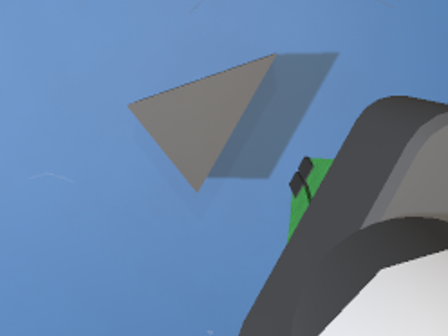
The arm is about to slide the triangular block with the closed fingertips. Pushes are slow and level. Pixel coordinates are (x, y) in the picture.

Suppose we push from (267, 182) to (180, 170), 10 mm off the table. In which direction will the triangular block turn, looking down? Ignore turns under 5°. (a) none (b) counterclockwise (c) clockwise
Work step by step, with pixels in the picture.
In the picture, it goes mostly left.
The center of mass is at (202, 113).
The push's line passes below the center of mass.
Pushing left, below the center of mass, turns it clockwise.
Answer: c
